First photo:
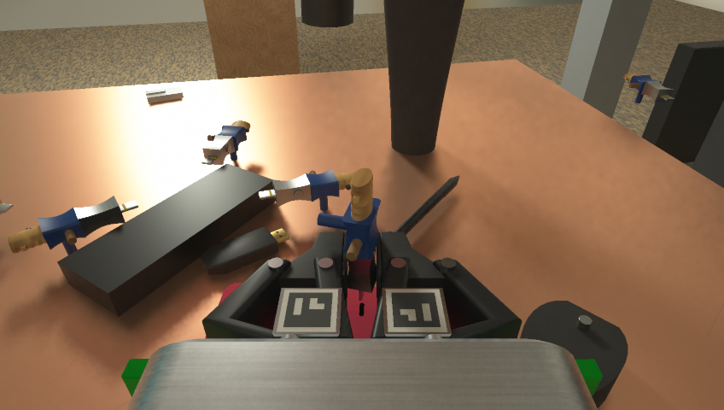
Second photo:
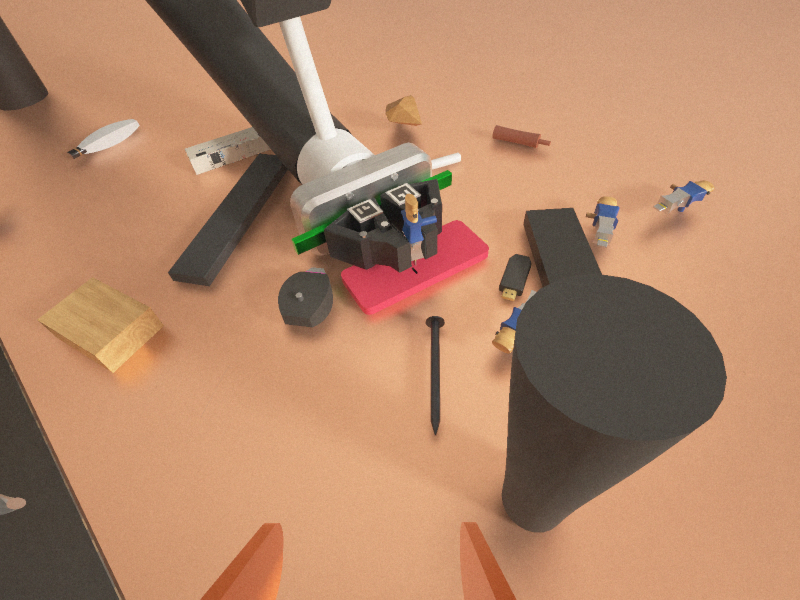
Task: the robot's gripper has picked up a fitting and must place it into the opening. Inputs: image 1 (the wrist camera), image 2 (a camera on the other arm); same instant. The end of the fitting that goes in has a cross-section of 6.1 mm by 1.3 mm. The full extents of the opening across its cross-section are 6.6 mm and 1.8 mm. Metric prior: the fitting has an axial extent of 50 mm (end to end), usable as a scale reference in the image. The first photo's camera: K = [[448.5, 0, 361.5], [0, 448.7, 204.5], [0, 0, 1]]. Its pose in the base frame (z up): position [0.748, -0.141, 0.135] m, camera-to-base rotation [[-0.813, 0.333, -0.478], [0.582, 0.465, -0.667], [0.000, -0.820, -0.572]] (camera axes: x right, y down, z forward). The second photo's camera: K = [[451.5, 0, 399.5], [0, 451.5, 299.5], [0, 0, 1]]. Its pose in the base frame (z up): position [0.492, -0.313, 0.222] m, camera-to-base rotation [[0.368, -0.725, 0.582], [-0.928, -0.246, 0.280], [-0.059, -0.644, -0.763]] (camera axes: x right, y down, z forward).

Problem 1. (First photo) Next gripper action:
Twist the fitting 13° counterclockwise, as seen from its top. Then slide it straight in.

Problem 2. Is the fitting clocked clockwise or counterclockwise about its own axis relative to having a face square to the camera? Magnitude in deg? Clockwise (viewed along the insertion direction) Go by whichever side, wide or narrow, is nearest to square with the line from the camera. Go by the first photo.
15° clockwise

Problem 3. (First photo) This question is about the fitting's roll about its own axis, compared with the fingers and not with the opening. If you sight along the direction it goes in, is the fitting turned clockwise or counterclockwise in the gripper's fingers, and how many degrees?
Clockwise, 15 degrees

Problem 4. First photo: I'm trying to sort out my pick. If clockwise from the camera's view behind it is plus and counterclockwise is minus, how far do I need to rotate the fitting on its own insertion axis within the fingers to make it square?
-15°
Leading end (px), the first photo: (361, 295)
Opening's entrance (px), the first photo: (361, 309)
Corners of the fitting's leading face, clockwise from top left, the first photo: (362, 288), (365, 289), (361, 301), (358, 300)
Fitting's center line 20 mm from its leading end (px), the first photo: (361, 253)
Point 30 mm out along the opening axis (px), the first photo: (361, 247)
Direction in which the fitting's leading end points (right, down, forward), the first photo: [0.00, 0.82, 0.57]
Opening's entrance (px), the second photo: (414, 270)
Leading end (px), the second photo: (414, 262)
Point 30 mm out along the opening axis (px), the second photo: (412, 236)
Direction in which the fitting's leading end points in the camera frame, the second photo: [0.06, 0.64, 0.76]
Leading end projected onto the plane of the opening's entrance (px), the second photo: (414, 270)
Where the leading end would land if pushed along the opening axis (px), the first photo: (361, 309)
